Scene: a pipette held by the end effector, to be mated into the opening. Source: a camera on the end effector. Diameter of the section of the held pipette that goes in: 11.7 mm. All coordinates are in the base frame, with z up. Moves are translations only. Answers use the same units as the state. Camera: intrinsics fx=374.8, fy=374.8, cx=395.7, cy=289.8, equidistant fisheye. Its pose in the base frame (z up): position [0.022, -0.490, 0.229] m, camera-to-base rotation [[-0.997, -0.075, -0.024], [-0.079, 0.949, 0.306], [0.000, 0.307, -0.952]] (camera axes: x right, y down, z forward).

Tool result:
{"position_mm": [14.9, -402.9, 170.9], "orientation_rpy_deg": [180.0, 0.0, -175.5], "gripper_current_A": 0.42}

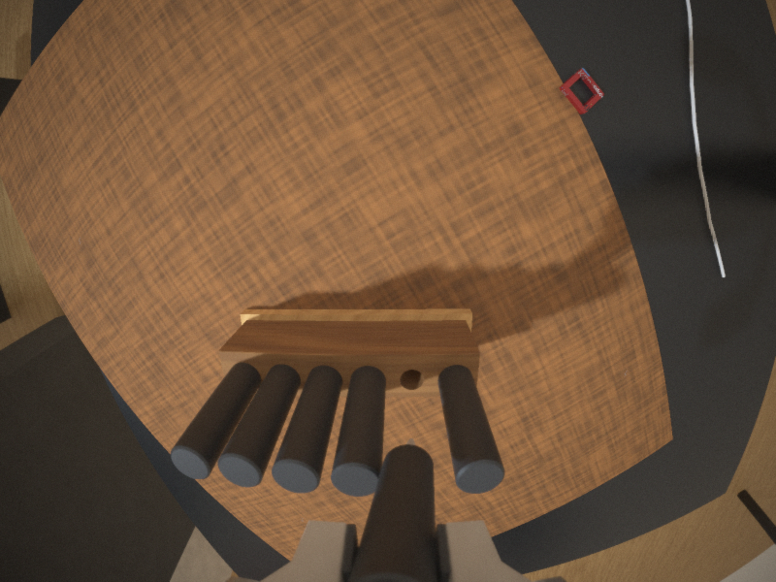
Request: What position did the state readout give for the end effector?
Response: [14.9, -402.9, 170.9]
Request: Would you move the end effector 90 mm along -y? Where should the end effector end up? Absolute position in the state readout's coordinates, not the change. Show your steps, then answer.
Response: Now at [14.9, -402.9, 170.9]
Move by [0.0, -90.0, 0.0]
x: 14.9 + 0.0 = 14.9
y: -402.9 - 90.0 = -492.9
z: 170.9 + 0.0 = 170.9
So: [14.9, -492.9, 170.9]
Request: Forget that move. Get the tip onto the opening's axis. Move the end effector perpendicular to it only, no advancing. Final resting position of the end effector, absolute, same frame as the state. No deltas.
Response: [13.8, -409.4, 170.9]
